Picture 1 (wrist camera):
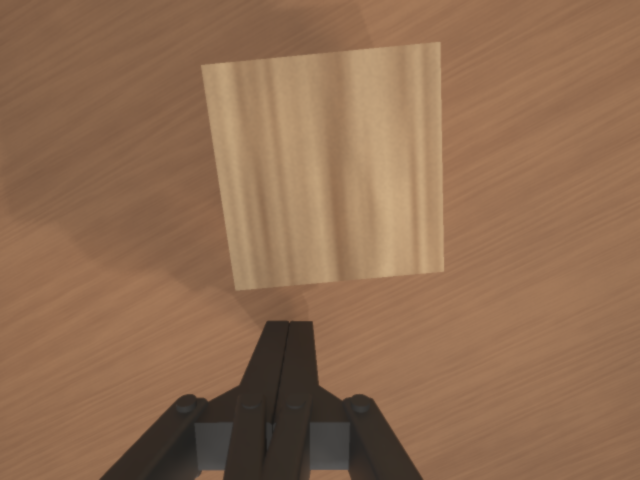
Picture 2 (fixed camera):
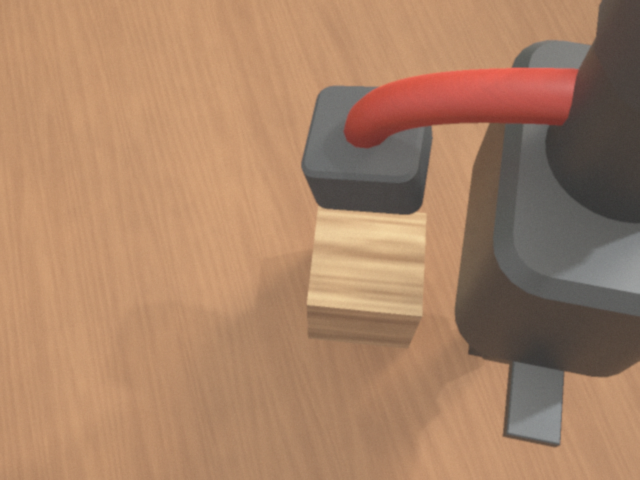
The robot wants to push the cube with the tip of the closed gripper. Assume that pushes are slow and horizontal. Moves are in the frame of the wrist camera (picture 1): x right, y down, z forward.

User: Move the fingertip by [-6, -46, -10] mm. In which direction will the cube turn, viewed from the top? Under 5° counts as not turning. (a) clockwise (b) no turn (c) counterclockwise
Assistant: a

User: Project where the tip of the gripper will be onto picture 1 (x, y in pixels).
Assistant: [269, 213]

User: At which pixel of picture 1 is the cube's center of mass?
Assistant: [327, 172]

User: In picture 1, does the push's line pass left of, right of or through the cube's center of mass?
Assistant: Left of it

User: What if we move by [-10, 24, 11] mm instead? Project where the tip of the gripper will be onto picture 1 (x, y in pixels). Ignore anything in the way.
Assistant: [267, 387]

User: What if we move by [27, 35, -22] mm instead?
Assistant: [368, 468]
